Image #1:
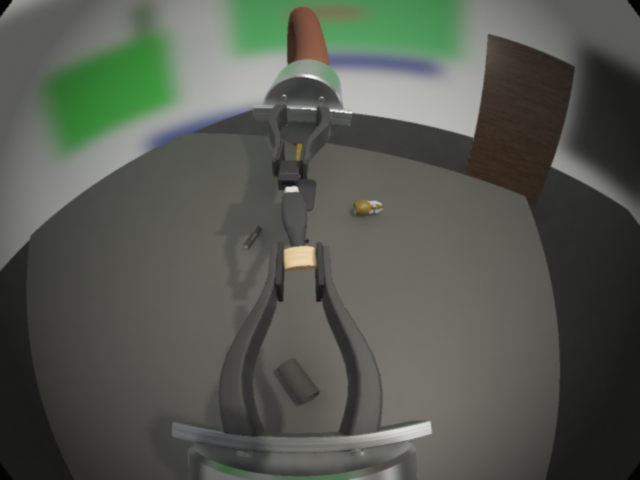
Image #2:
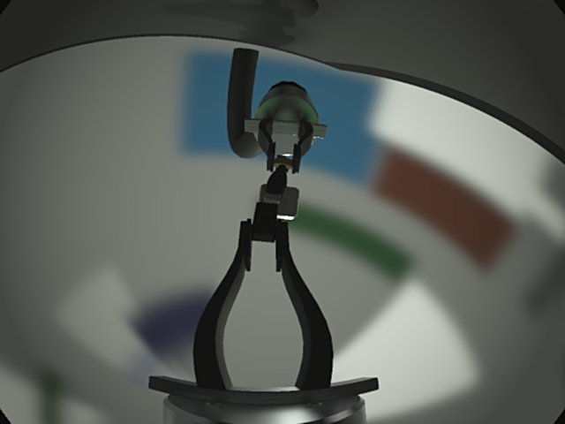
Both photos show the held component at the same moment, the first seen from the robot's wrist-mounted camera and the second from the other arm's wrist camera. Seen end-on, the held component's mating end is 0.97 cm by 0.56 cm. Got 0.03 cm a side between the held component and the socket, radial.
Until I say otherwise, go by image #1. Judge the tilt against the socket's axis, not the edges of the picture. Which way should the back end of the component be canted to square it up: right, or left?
It should be canted left.
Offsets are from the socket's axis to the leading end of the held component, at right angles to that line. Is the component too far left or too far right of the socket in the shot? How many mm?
Right, 2.1 mm
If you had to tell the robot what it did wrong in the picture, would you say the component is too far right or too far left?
I'd say it's too far right.
